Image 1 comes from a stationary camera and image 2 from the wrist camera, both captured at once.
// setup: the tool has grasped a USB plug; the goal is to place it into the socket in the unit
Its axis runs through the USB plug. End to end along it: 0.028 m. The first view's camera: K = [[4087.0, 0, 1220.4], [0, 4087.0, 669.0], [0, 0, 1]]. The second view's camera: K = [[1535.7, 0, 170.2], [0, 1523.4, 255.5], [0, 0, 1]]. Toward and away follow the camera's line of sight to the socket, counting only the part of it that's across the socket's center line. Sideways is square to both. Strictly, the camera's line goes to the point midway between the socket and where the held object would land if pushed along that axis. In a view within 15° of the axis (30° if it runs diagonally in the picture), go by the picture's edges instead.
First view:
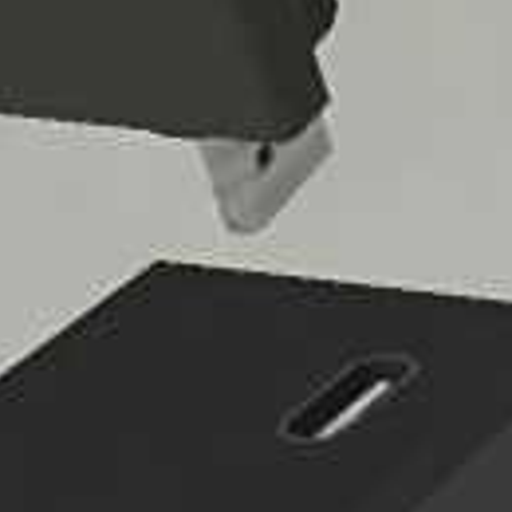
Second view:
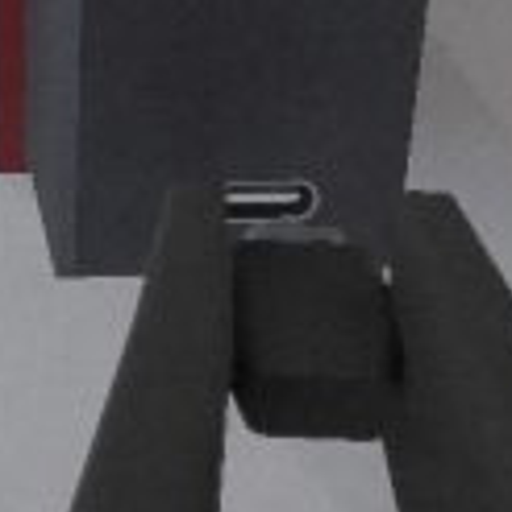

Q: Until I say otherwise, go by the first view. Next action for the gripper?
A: Tilt the USB plug's back end 6° to the right and 8° further from the camera, pivoting on its tip. Shift the USB plug 1.4 mm to the right and 0.6 mm nearer to the camera. Then slide it straight in.
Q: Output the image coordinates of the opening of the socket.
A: (349, 397)
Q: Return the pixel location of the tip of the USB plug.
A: (279, 189)
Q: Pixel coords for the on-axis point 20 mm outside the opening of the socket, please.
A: (279, 28)
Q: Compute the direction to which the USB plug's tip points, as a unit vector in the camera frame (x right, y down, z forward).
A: [0.12, 0.76, 0.64]
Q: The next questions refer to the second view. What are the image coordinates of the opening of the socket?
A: (265, 201)
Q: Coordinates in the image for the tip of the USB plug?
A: (293, 237)
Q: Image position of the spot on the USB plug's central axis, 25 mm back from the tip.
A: (316, 385)
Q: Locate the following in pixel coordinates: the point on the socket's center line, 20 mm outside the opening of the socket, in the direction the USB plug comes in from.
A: (322, 299)
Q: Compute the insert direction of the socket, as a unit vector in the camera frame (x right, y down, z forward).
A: [-0.17, -0.42, 0.89]
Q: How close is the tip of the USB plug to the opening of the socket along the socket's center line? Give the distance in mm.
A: 11.5 mm
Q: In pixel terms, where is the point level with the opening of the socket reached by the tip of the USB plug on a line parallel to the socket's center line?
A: (263, 185)
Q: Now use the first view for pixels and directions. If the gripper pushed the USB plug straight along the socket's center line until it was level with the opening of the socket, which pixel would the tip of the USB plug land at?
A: (320, 397)
